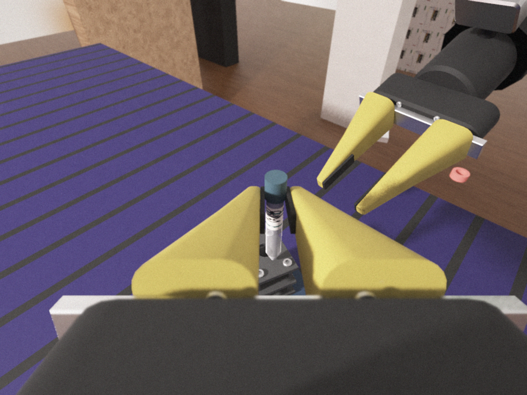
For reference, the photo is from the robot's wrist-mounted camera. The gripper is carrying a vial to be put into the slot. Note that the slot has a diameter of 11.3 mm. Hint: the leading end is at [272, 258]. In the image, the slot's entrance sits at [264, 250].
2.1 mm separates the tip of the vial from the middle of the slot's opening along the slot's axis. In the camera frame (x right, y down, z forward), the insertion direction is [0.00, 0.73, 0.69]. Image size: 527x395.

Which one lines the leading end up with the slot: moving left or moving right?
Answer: Left
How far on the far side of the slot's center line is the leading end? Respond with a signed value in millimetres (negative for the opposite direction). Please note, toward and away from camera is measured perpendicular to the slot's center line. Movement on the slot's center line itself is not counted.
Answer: -8.4
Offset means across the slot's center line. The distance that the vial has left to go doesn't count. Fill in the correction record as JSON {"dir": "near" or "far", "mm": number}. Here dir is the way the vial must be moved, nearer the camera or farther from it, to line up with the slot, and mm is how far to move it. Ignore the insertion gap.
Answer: {"dir": "far", "mm": 8.4}
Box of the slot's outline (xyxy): [256, 243, 273, 256]
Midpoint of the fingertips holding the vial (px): [274, 194]
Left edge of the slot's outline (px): [256, 249]
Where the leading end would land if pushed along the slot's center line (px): [272, 260]
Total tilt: 0.0°
